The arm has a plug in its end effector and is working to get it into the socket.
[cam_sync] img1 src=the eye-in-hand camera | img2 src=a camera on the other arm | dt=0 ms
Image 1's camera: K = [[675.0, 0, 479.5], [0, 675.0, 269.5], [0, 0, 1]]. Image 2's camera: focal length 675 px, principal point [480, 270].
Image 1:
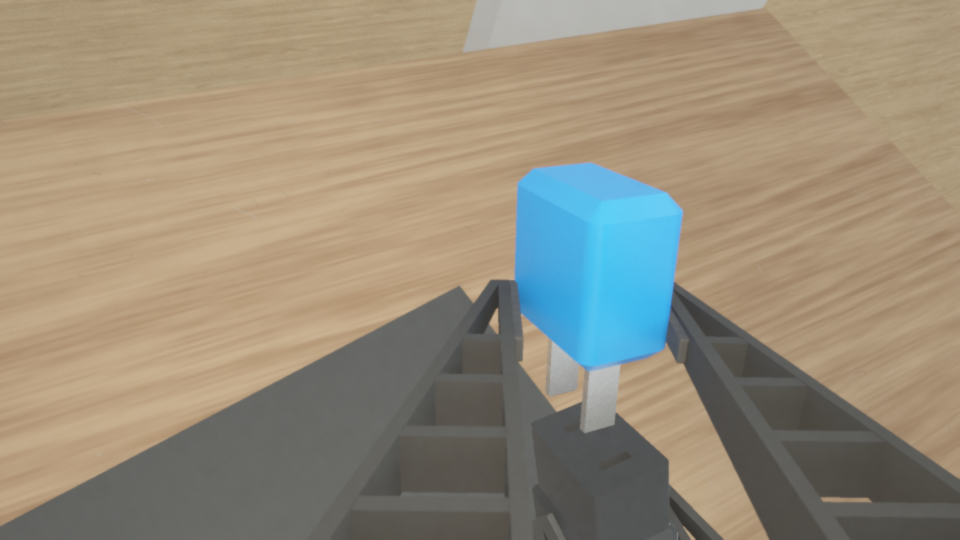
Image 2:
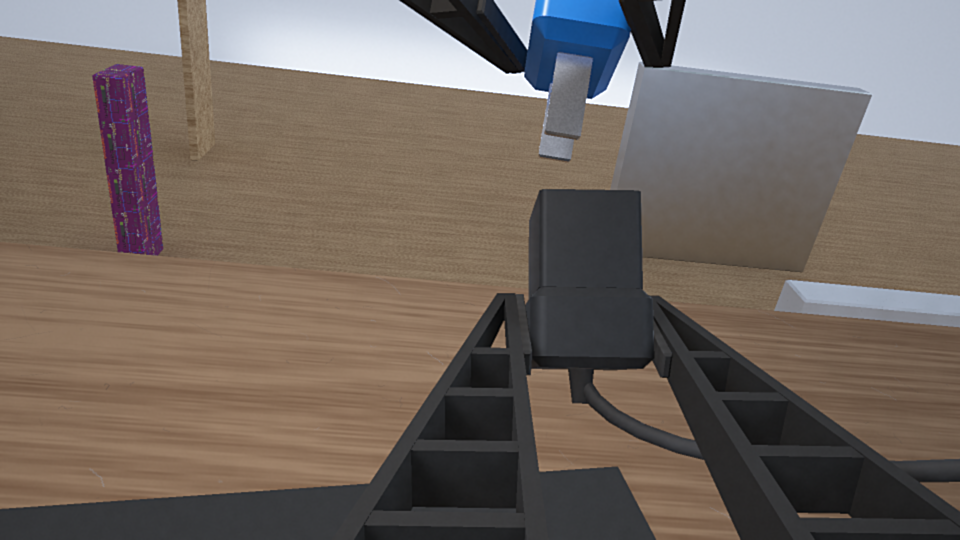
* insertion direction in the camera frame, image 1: [0.13, 0.89, 0.43]
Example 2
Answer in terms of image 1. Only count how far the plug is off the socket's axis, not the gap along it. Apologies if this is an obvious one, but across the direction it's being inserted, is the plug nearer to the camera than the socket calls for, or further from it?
nearer
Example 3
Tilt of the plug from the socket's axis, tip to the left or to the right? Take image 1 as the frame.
left
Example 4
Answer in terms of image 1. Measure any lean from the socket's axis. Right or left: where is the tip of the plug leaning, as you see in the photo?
left
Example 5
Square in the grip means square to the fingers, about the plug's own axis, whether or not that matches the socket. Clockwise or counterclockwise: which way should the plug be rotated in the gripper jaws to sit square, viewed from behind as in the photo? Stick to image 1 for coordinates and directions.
Clockwise
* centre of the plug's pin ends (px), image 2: [557, 148]
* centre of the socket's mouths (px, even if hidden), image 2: [579, 208]
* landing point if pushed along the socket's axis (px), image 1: [582, 454]
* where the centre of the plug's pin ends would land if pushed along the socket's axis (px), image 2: [557, 205]
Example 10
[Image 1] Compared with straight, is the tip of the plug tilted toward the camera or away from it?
The tip is tilted 4° toward the camera.
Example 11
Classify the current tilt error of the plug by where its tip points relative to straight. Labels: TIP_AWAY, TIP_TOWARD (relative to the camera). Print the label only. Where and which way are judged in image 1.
TIP_TOWARD
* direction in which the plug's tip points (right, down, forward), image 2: [-0.17, 0.97, -0.15]
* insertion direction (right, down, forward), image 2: [-0.02, 0.99, -0.16]
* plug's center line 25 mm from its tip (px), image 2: [577, 24]
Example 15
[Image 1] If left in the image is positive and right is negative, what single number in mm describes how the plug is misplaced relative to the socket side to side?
+2.9 mm
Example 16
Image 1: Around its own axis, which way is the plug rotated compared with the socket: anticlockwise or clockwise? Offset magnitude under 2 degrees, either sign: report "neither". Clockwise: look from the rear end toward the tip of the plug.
neither
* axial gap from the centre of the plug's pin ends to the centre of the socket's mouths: 10.8 mm
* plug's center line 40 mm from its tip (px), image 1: [594, 205]
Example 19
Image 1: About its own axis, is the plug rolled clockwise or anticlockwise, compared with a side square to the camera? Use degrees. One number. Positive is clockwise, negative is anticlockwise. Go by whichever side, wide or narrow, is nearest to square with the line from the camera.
-34
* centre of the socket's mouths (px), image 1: [596, 441]
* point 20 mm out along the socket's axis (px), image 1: [589, 357]
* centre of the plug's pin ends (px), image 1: [578, 409]
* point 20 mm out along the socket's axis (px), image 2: [579, 105]
